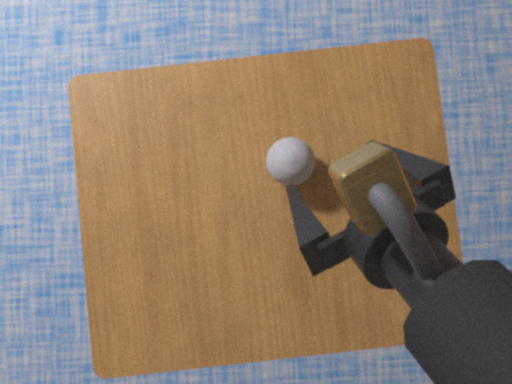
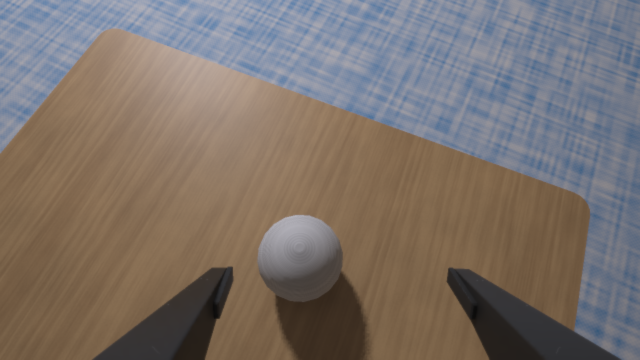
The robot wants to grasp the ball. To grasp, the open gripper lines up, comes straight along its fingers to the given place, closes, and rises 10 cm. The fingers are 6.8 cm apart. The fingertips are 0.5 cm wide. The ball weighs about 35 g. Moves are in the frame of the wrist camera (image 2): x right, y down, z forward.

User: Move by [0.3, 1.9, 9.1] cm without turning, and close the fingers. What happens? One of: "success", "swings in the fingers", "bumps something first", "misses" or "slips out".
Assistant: bumps something first
